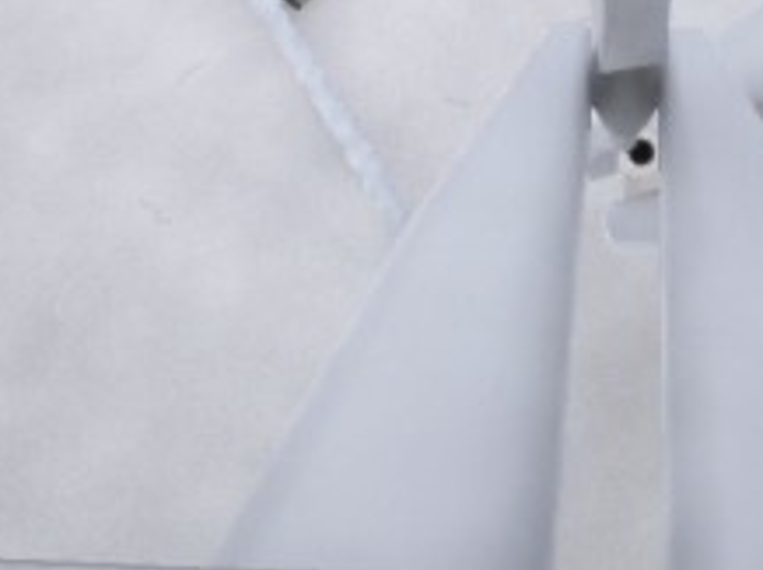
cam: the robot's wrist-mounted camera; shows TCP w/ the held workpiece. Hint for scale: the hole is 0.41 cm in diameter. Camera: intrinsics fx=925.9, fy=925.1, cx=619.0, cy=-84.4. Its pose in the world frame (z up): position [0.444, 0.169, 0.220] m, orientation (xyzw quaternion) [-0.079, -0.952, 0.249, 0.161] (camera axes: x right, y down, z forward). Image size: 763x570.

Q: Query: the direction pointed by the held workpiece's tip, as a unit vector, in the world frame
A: [-0.28, -0.05, -0.96]

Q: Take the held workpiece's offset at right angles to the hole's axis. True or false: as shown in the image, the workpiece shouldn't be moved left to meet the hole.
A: True

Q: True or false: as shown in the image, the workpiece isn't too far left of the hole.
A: False

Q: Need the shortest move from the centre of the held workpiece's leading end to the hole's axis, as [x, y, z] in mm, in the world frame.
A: [-2.4, 0.1, 0.7]

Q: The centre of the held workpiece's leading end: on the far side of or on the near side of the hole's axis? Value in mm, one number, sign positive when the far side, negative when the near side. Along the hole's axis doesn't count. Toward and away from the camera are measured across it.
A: -0.5

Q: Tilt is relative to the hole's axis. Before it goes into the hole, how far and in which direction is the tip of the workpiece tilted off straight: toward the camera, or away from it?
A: 5° away from the camera

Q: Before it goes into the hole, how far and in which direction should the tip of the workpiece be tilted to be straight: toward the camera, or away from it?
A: 5° toward the camera

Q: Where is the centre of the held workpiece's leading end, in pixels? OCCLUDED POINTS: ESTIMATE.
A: (624, 139)

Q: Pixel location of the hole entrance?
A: (641, 152)

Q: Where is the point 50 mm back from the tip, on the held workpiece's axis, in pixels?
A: (627, 35)

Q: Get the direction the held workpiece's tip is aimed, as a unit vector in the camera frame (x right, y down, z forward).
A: [0.00, 0.42, 0.91]

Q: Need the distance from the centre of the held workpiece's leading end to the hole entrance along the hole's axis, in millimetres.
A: 8.8 mm

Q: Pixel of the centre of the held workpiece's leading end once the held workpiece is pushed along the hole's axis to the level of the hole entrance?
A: (624, 155)
